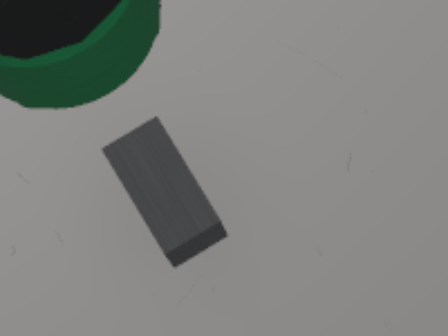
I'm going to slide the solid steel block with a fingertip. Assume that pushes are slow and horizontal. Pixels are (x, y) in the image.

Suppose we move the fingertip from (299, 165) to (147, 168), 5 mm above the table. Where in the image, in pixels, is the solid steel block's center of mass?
(165, 193)

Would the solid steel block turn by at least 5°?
Yes
